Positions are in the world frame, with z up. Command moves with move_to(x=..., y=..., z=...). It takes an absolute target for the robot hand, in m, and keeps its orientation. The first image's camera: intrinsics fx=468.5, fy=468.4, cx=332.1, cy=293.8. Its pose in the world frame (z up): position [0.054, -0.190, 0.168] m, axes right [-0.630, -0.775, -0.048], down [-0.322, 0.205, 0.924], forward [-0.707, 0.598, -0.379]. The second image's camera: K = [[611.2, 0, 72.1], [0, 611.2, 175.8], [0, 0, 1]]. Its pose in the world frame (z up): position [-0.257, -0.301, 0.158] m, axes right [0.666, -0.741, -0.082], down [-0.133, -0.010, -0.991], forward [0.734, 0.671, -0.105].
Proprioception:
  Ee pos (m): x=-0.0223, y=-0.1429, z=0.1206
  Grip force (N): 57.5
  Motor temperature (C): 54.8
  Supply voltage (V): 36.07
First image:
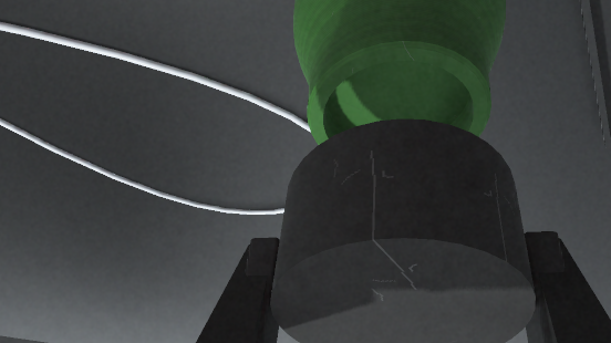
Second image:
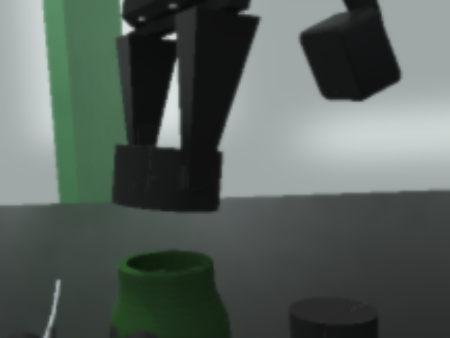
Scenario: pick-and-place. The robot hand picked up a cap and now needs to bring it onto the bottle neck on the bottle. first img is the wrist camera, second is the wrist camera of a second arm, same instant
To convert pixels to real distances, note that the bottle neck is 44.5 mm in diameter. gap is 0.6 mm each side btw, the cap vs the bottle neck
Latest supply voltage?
36.07 V

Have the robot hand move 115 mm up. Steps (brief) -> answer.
Now at x=-0.0223, y=-0.1429, z=0.1206
Move by x=0.0000, y=0.0000, z=0.1150
x: -0.0223 + 0.0000 = -0.0223
y: -0.1429 + 0.0000 = -0.1429
z: 0.1206 + 0.1150 = 0.2356
Final answer: move_to(x=-0.0223, y=-0.1429, z=0.2356)
